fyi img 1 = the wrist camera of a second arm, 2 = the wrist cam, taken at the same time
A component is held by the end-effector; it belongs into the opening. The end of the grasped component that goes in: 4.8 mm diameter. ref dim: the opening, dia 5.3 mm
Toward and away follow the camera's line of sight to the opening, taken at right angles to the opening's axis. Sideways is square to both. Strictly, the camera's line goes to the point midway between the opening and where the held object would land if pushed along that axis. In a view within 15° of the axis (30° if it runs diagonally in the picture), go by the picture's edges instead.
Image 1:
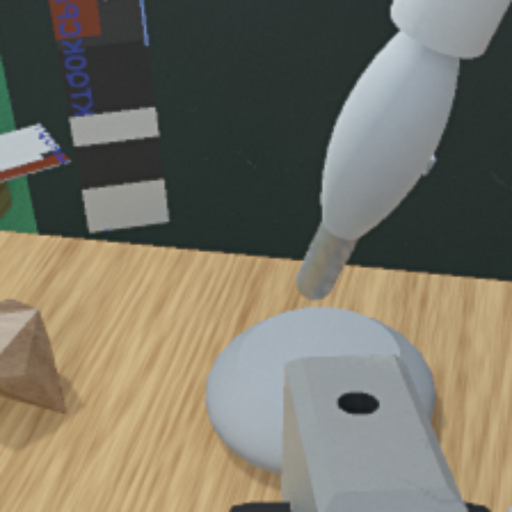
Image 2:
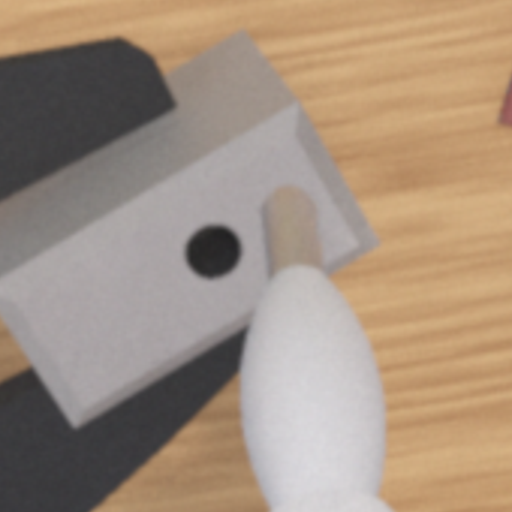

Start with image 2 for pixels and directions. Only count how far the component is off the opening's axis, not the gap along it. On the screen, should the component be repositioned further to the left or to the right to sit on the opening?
It should be repositioned further to the left.
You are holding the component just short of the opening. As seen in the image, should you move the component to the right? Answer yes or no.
No
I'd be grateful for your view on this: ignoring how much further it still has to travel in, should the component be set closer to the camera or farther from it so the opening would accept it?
farther
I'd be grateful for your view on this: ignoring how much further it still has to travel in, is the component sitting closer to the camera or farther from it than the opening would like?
closer
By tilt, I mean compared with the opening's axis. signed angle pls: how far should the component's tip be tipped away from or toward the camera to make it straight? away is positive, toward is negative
+16.8°
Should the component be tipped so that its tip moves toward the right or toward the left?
Its tip should move toward the left.
